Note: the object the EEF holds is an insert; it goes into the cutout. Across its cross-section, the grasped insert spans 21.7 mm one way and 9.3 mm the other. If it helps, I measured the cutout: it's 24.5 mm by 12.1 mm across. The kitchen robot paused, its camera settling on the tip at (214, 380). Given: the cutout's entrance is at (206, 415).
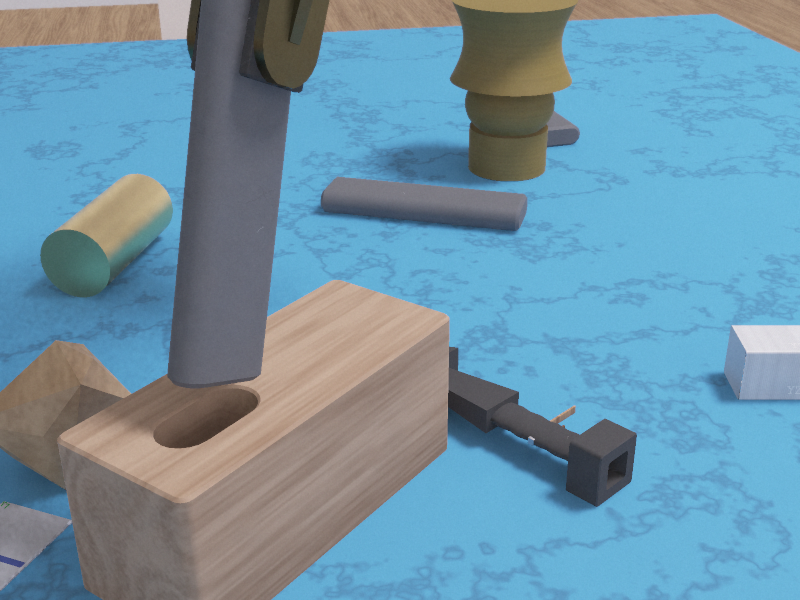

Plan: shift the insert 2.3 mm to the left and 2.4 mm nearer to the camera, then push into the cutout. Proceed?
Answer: No. Swing the insert's back end 11° to the left and 16° nearer to the camera, pivoting on its tip. Twist it 4° anticlockwise, as seen from its back end. Then make that move, and guide it straight in.
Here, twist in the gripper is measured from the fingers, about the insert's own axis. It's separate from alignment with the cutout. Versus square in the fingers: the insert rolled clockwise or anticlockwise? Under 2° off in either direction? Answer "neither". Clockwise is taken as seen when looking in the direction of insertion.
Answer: clockwise
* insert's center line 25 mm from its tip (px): (227, 257)
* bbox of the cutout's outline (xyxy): [152, 386, 257, 446]
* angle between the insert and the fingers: 6°
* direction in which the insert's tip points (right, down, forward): [-0.13, 0.98, 0.17]
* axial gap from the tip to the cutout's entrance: 6.5 mm
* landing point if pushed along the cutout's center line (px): (217, 407)
